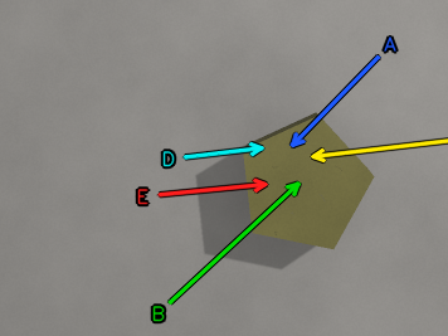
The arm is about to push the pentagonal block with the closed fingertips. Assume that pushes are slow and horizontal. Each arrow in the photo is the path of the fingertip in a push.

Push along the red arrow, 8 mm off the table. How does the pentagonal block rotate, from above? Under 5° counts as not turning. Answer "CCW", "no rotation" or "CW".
no rotation
